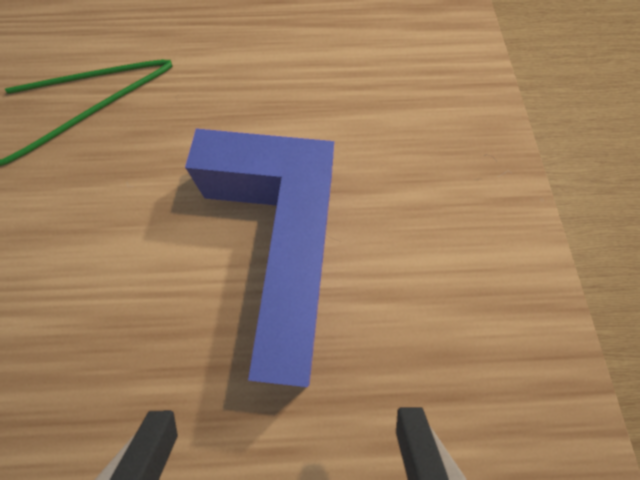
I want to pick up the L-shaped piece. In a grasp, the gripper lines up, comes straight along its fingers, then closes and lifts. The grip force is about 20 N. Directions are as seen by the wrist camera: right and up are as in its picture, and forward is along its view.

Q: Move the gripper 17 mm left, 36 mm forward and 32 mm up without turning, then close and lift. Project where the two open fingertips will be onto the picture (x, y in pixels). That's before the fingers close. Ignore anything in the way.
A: [170, 303] and [337, 301]

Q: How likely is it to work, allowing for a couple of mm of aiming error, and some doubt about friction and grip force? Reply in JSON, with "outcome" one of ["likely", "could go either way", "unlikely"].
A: {"outcome": "unlikely"}

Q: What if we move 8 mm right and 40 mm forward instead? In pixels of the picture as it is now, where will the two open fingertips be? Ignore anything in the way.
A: [233, 375] and [395, 373]

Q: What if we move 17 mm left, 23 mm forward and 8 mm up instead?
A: [156, 369] and [338, 367]

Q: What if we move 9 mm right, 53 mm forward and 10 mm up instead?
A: [241, 343] and [391, 341]

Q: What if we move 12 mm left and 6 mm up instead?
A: [139, 404] and [358, 401]
